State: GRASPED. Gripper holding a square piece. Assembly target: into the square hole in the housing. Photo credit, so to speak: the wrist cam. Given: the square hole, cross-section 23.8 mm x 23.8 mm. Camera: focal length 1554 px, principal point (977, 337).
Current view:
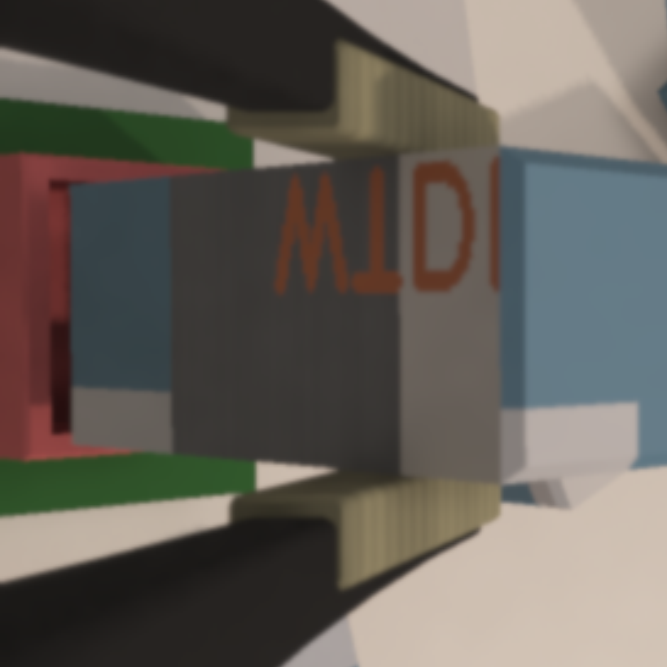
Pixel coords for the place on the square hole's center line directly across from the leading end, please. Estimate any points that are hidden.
(198, 307)
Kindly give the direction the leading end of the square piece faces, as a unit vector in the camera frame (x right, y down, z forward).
[-0.83, -0.01, 0.56]
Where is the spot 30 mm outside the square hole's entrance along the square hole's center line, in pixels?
(358, 307)
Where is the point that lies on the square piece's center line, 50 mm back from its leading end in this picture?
(534, 315)
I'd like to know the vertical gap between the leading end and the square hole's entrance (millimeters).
4 mm
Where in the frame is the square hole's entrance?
(176, 307)
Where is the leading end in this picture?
(191, 315)
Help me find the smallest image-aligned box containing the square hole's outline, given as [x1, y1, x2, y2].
[49, 178, 288, 434]
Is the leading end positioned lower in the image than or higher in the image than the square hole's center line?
lower
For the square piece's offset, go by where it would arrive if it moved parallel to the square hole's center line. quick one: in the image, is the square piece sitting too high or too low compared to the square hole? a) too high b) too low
b
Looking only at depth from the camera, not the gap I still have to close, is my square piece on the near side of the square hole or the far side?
It's on the near side.
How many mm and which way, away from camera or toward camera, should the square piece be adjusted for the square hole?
1 mm away from the camera.
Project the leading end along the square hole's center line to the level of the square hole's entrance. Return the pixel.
(169, 315)
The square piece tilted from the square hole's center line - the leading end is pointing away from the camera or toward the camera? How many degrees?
0 deg
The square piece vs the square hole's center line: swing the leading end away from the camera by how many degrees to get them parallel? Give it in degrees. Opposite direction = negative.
0
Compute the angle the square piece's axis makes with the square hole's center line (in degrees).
0 deg
